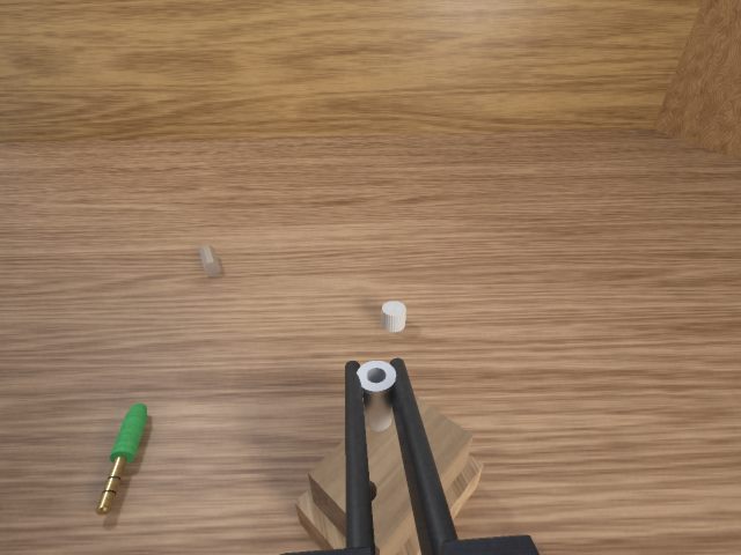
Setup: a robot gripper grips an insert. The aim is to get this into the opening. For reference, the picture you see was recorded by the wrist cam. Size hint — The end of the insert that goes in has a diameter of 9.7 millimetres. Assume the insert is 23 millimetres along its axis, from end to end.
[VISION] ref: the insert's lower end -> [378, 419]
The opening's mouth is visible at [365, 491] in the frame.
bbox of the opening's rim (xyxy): [353, 479, 377, 503]
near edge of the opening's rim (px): [365, 503]

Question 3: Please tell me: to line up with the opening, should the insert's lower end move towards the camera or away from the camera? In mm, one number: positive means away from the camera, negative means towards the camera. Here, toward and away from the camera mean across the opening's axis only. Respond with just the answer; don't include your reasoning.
-4.3
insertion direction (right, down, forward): [0.02, 0.82, 0.57]

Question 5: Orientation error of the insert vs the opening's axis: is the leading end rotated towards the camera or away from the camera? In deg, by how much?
0 degrees

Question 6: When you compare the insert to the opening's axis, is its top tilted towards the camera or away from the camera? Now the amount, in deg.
0 degrees
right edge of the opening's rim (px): [377, 490]
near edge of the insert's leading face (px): [378, 431]

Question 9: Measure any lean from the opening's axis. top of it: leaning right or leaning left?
left

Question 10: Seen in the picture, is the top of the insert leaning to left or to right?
left
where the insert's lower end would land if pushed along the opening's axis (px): [378, 480]
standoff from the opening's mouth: 42.3 mm
